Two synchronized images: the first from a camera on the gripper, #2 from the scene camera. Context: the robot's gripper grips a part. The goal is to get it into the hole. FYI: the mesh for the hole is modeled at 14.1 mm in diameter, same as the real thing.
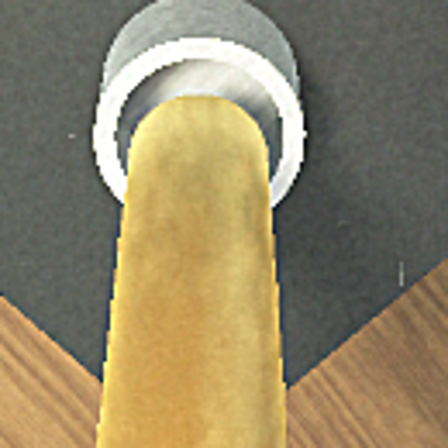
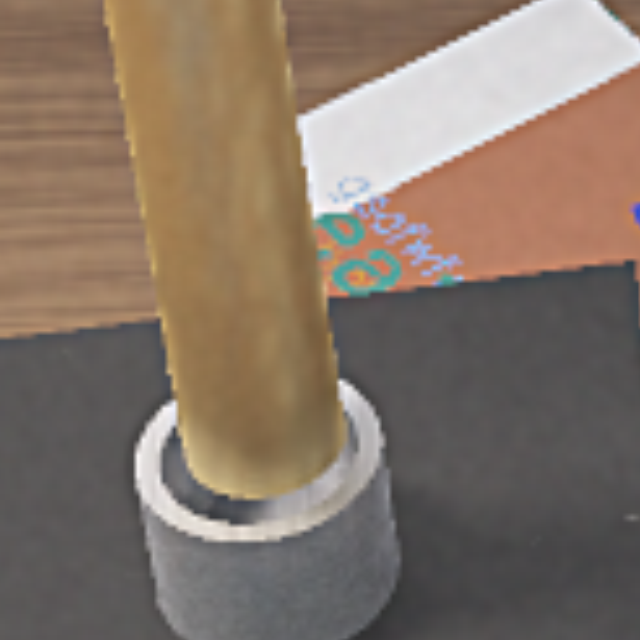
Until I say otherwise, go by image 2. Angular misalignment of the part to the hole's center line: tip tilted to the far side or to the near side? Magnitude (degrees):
0°
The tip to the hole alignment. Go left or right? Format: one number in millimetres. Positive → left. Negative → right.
1
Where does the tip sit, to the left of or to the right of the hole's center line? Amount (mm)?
1 mm right
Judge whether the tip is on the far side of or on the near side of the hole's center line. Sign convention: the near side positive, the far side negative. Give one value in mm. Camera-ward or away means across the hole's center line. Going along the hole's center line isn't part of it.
1
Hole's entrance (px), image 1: (199, 139)
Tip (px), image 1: (198, 159)
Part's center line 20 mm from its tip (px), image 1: (196, 264)
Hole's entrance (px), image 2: (258, 452)
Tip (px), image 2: (265, 440)
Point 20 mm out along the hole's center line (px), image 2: (225, 253)
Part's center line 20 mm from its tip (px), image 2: (232, 239)
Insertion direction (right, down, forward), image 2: [-0.04, 0.77, 0.64]
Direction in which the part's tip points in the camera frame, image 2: [-0.04, 0.77, 0.64]
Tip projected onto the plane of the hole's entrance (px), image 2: (268, 459)
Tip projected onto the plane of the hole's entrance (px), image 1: (198, 151)
